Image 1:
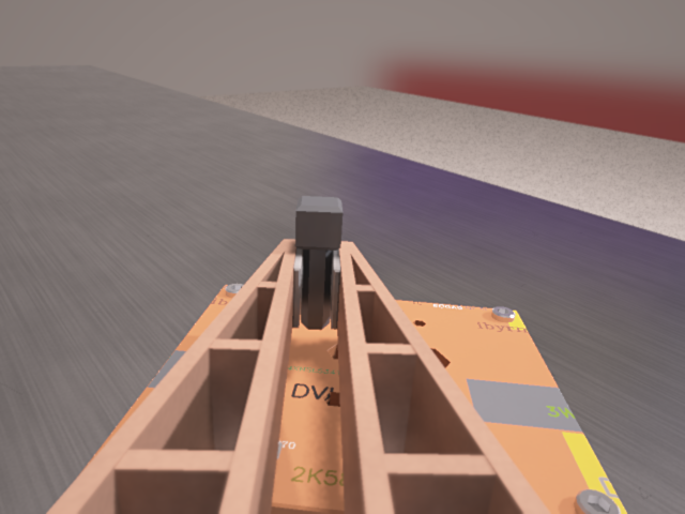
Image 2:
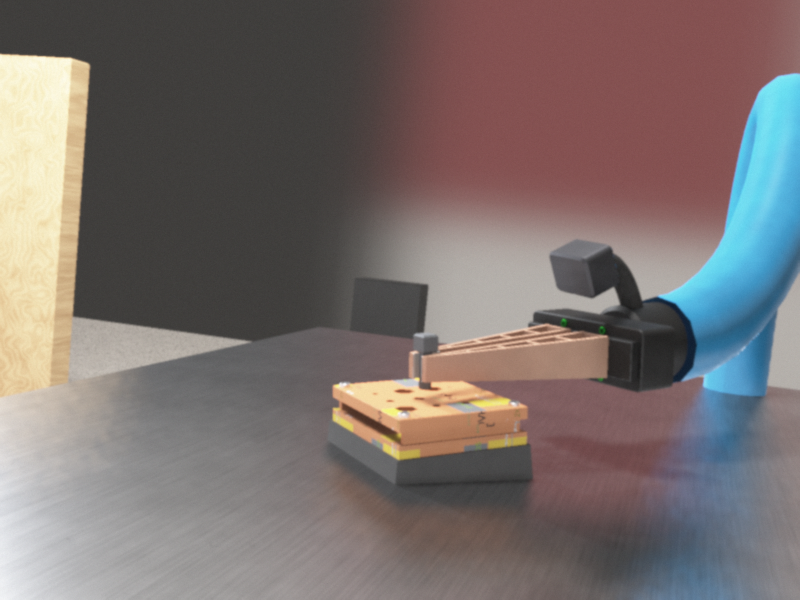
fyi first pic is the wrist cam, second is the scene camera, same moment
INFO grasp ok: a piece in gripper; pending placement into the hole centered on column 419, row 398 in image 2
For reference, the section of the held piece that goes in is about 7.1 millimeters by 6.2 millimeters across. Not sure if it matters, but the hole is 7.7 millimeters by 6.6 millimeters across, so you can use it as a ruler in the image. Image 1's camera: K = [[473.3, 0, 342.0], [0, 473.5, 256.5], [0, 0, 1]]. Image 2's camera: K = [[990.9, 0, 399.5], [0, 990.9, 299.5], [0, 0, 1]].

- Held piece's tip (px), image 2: (425, 389)

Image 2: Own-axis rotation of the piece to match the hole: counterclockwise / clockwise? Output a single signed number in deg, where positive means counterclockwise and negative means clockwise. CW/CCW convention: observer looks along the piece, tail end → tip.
-7

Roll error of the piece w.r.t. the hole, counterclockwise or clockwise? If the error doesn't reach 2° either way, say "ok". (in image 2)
Counterclockwise
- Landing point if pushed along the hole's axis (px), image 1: (314, 348)
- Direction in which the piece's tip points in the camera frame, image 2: [-0.01, 0.99, 0.12]
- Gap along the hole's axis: 7 mm

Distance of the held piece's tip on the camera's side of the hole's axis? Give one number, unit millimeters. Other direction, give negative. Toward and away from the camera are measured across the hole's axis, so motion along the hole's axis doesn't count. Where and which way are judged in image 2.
7
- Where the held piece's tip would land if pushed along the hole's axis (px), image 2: (424, 401)
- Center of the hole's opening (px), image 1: (342, 351)
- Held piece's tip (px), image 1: (315, 324)
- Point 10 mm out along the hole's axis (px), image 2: (419, 380)

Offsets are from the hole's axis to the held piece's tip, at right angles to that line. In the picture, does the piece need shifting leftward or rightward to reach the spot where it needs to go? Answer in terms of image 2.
It needs shifting leftward.

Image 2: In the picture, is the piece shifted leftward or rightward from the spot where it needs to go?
It's shifted rightward.
